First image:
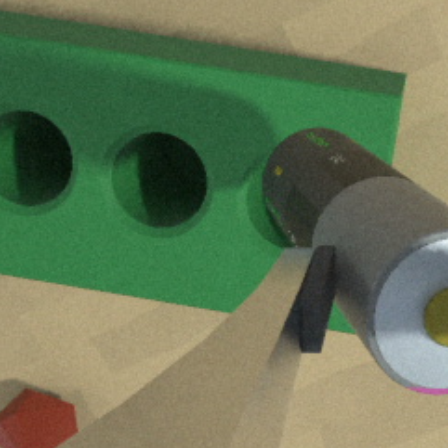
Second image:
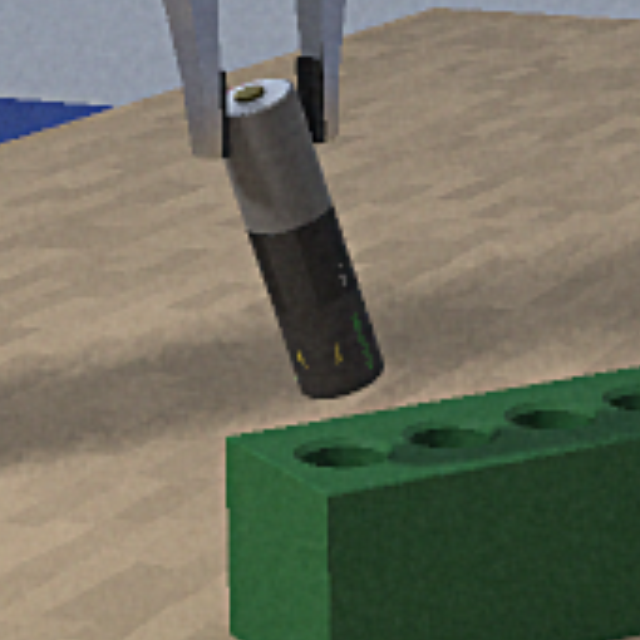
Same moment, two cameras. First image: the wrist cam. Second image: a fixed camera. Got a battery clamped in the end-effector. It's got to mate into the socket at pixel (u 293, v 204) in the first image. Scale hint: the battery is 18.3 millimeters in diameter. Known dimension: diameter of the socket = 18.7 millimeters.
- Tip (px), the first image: (315, 181)
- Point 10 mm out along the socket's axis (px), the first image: (286, 217)
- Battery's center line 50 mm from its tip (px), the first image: (407, 271)
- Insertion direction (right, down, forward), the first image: [0.09, -0.26, 0.96]
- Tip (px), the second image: (342, 378)
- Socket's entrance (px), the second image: (344, 452)
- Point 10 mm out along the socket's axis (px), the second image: (344, 407)
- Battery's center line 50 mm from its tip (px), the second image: (272, 164)
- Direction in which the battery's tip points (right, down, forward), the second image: [0.28, 0.88, 0.40]
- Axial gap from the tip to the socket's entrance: 1.95 cm
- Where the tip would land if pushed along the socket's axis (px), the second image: (344, 467)
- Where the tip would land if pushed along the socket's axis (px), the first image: (327, 161)
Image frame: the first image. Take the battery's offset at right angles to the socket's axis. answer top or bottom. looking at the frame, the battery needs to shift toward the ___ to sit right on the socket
bottom
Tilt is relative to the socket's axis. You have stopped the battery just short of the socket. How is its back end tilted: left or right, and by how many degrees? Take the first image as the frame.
Right, 19°
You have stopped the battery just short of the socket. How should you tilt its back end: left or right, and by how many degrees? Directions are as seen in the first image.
Left, 19°
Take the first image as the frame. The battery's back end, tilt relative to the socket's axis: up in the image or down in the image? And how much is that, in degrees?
Down, 1°
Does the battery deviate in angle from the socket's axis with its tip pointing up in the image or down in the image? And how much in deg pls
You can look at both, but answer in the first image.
Up, 1°
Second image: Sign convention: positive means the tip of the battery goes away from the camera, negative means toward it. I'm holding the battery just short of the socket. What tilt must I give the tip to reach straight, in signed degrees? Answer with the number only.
-11
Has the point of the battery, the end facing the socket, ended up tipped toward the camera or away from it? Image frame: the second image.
Away from it
